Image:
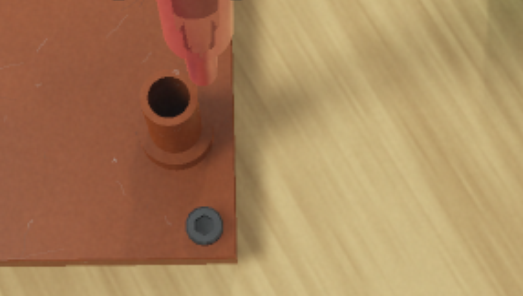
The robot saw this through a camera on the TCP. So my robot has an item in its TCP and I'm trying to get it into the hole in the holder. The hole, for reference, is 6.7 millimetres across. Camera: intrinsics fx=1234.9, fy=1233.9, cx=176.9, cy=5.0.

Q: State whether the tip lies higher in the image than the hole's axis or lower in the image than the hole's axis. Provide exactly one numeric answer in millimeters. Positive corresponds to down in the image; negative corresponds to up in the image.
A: -3
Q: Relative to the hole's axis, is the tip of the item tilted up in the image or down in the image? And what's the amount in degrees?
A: 0°
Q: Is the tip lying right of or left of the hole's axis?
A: Right
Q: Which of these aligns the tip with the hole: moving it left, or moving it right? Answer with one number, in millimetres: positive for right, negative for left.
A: -5
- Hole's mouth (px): (168,97)
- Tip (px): (202,72)
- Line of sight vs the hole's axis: 14°
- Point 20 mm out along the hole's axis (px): (160,62)
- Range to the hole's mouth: 19.4 cm
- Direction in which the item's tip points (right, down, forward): [0.05, 0.31, 0.95]
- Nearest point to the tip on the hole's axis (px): (167,92)
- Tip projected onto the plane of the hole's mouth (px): (203,77)
